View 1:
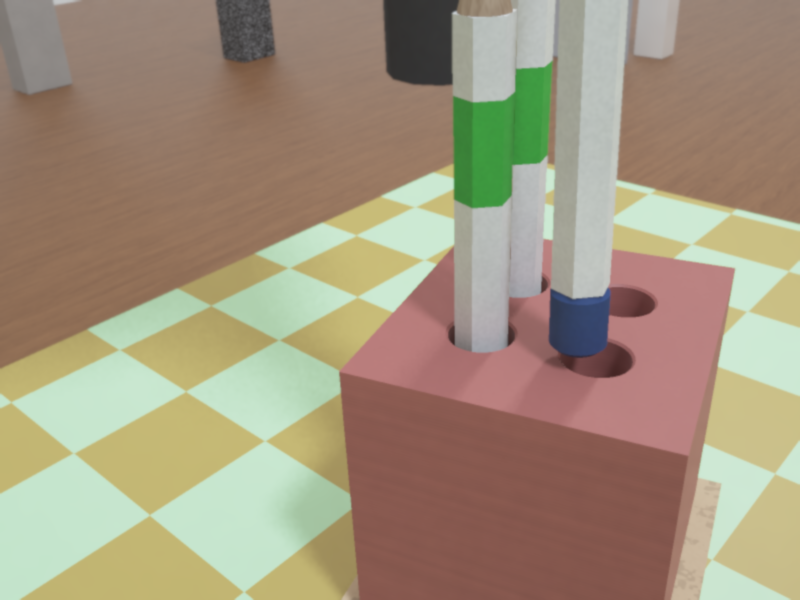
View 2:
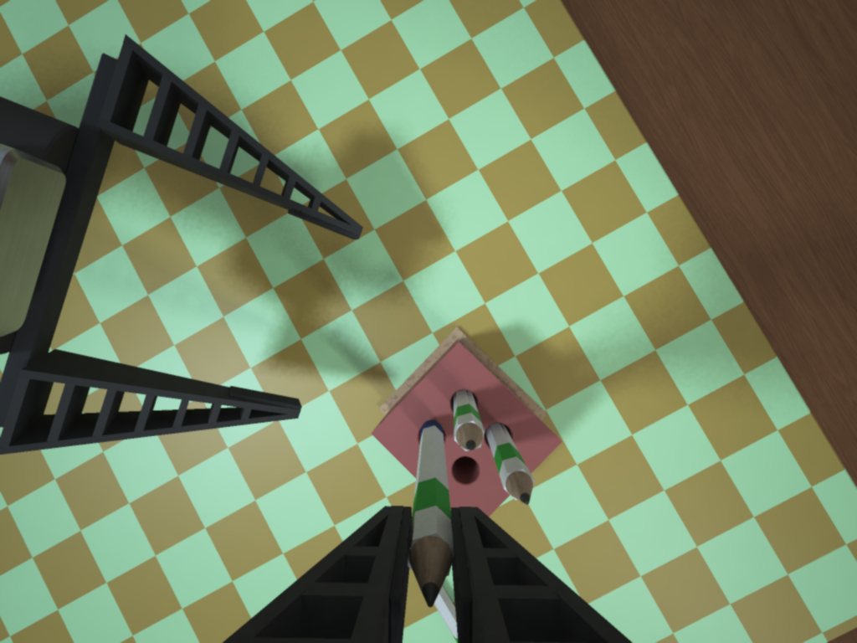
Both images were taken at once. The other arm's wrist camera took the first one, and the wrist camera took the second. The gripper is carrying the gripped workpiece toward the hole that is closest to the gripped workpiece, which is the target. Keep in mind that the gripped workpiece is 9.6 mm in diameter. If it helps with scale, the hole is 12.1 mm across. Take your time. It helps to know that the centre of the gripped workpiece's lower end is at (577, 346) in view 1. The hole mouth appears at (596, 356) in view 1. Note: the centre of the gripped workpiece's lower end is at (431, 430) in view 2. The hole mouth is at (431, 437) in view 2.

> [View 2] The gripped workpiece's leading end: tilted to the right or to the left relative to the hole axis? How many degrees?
Left, 3°
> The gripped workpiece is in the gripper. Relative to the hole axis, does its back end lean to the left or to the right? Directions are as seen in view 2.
Right
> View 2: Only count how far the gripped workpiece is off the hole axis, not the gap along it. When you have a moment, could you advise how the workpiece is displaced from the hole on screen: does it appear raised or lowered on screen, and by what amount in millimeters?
Raised, 3.7 mm
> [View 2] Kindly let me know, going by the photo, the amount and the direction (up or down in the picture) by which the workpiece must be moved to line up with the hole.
Down, 3.7 mm
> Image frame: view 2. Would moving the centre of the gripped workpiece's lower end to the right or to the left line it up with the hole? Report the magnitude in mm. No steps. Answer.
Left, 0.2 mm
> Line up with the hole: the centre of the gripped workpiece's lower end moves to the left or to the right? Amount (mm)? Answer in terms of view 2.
Left, 0.2 mm
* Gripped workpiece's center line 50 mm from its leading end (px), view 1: (592, 36)
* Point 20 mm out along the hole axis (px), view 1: (606, 250)
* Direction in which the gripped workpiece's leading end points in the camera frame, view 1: [0.06, 0.89, 0.45]
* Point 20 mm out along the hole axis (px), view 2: (429, 450)
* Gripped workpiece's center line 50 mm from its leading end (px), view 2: (431, 469)
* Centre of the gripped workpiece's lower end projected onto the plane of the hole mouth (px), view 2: (432, 428)
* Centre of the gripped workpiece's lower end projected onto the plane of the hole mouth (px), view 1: (576, 360)
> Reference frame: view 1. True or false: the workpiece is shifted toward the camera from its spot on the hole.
True
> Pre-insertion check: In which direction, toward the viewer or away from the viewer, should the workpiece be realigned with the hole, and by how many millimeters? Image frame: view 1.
Away from the viewer, 1.8 mm
